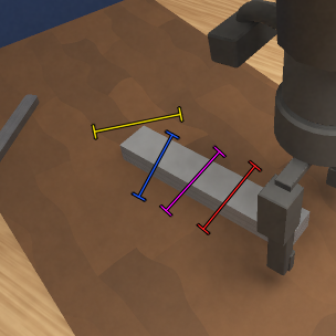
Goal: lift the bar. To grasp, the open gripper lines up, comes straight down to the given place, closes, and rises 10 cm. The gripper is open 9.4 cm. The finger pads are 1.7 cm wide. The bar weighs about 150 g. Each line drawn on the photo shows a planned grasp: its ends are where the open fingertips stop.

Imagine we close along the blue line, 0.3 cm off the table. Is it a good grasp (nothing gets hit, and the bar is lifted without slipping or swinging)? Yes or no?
No
